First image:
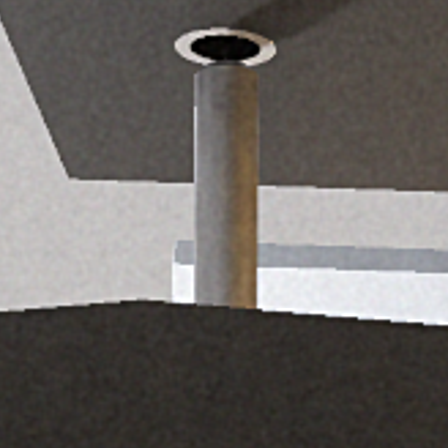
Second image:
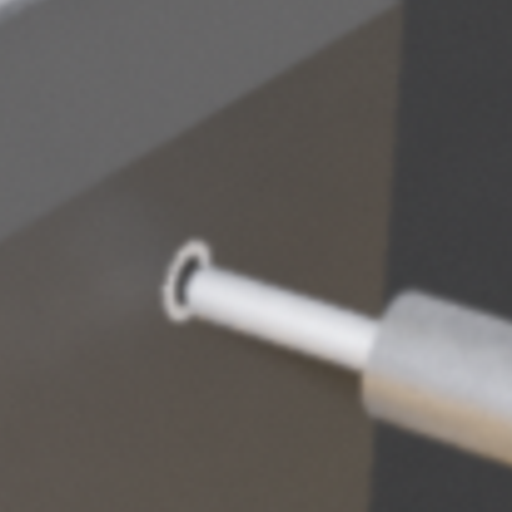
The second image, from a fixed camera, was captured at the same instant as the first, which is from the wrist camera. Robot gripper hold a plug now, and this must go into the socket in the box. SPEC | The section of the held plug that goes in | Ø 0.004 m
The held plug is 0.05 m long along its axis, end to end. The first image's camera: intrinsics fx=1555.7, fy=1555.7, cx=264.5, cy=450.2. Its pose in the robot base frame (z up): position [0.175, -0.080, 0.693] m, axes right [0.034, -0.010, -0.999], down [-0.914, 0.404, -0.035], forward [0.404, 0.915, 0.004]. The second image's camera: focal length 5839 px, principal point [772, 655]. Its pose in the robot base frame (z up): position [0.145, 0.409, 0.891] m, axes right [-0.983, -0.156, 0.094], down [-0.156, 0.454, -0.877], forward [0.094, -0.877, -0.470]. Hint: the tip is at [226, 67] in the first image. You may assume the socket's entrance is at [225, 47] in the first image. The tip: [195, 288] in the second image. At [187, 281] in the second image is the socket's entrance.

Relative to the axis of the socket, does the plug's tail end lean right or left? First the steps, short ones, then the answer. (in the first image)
Tip at [226, 67]
10 mm back along its center line: [226, 221]
If it were straight, that would be at [220, 222]
The difference has a component of 5.6 px right
At about 16.03 px/mm, that's 5.6 / 16.03 = 0.3 mm
Its tail end leans asin(0.3 / 10) = 2° that way, so its tip points left
Final answer: Right
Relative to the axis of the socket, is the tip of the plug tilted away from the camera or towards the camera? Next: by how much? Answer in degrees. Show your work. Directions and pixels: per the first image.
Tip at [226, 67]
10 mm back along its center line: [226, 221]
If it were straight, that would be at [220, 222]
The difference has a component of 0.5 px towards the camera
At about 4.19 px/mm, that's 0.5 / 4.19 = 0.1 mm
Its tail end leans asin(0.1 / 10) = 1° that way, so its tip points away from the camera
Final answer: Away, 1°
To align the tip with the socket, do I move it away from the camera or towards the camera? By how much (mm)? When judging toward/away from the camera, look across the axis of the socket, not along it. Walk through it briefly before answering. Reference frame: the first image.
The first image: tip at [226, 67], socket at [225, 47]
The second image: tip at [195, 288], socket at [187, 281]
Let g be the gap along the axis, d the offset away from the first image's camera, and s the offset to the right in the first image
s ≈ 0.1 mm
In the first image it looks 1.2 mm out along the axis: 0.93 g + 0.36 d = 1.2
In the second image it looks 0.7 mm out along the axis: 0.89 g - 0.41 d + 0.2 s = 0.7
Solving: g = 1.1 mm, d = 0.6 mm
Final answer: Towards, 0.6 mm
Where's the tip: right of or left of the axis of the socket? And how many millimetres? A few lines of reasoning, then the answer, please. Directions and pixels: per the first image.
Tip at [226, 67], socket at [225, 47]
Gap along the axis ≈ 1.1 mm
Pushed straight in, it lands at [227, 51]
Its miss has a component of 1.9 px right
Scale that way ≈ 15.86 px/mm
Offset = 1.9 / 15.86 = 0.1 mm
Final answer: Right, 0.1 mm
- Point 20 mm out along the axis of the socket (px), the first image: [212, 361]
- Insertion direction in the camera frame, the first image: [0.04, -0.99, 0.12]
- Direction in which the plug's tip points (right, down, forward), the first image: [0.00, -0.99, 0.13]
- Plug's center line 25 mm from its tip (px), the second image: [474, 381]
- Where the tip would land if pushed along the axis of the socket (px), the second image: [183, 284]
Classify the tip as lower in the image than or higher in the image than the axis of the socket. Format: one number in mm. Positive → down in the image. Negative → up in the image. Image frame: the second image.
+0.4
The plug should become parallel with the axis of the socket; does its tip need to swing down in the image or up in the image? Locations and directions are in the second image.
Down
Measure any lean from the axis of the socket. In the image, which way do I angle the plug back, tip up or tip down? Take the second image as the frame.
Tip down
